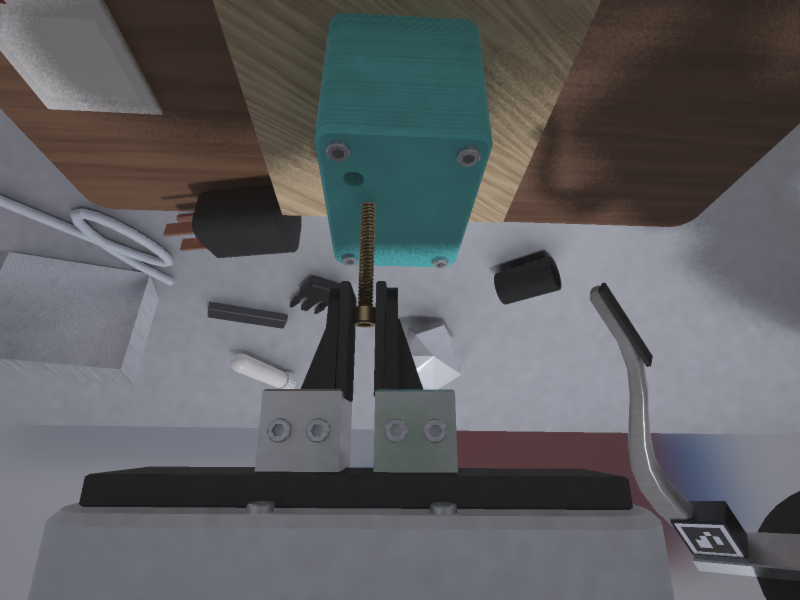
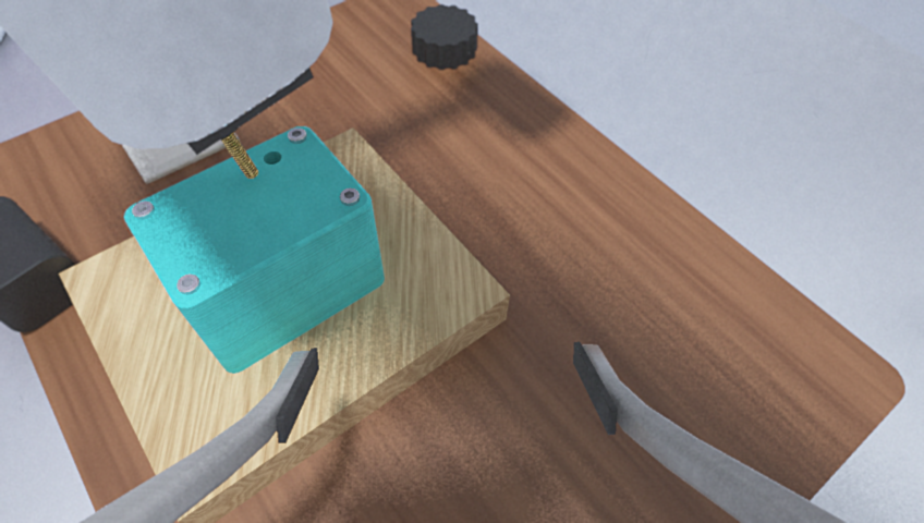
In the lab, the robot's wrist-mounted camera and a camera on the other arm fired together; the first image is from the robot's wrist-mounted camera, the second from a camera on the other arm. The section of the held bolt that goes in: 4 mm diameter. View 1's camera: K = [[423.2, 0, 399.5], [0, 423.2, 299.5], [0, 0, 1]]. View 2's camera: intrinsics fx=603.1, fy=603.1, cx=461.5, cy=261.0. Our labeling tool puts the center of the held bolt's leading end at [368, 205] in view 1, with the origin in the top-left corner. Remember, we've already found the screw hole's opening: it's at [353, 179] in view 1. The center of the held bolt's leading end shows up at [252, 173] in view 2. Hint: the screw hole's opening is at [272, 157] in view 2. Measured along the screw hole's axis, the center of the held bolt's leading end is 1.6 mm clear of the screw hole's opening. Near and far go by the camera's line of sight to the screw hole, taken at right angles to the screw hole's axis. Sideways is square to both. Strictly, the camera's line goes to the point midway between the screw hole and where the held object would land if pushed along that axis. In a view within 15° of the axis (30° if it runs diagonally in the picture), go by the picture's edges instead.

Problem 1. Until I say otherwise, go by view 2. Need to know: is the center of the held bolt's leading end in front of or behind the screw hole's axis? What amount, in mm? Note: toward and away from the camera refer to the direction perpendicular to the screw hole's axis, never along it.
5 mm in front
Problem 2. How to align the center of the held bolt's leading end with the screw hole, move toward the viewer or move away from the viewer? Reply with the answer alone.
Away
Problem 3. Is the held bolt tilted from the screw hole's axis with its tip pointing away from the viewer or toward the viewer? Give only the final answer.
Away
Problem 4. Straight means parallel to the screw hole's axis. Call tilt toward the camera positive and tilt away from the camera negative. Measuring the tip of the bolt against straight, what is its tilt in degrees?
-2°
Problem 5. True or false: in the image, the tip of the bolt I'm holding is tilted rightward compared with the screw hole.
True
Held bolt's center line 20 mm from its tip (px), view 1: [366, 274]
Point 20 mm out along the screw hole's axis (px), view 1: [348, 245]
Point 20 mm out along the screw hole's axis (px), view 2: [254, 106]
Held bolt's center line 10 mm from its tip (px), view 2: [237, 152]
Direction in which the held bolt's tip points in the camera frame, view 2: [0.09, 0.47, 0.88]
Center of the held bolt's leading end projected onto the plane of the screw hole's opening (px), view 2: [253, 177]
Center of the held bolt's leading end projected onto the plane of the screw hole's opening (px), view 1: [368, 200]
